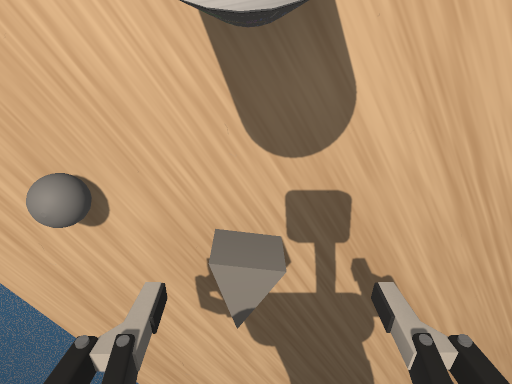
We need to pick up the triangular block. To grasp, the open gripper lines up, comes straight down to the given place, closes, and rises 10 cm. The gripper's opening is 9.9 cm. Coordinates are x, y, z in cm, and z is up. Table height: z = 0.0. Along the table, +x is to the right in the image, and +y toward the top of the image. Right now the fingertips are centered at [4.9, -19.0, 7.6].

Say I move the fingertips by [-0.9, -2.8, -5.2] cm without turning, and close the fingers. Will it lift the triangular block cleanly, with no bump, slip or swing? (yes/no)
yes

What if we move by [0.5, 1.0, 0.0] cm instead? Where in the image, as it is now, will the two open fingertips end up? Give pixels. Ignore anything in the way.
[173, 275] and [385, 275]
